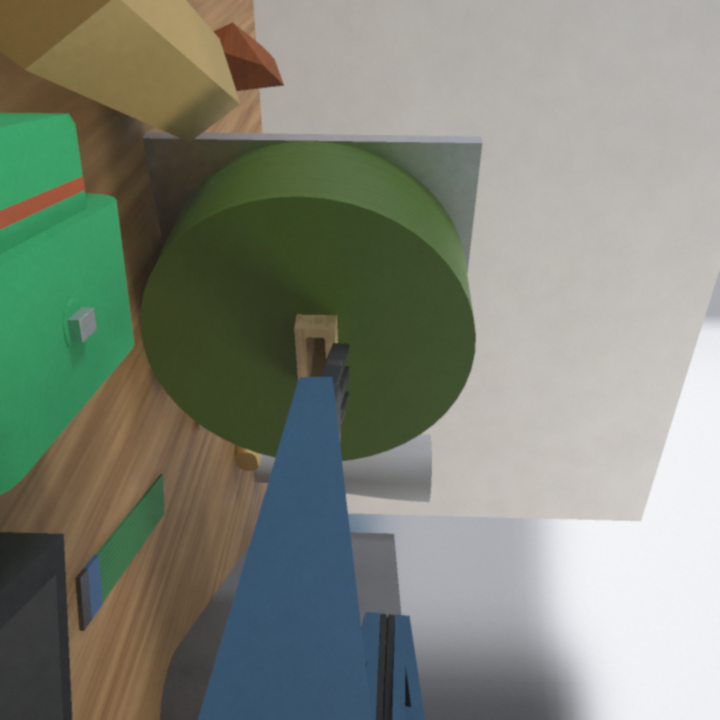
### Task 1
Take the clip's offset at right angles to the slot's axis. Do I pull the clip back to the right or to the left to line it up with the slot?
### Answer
left
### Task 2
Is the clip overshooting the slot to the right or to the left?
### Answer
right
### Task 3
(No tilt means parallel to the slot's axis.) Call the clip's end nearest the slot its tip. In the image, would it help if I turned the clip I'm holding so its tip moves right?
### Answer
No
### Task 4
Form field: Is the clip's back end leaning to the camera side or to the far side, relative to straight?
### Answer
The back end leans 10° to the camera side.
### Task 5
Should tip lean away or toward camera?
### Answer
toward
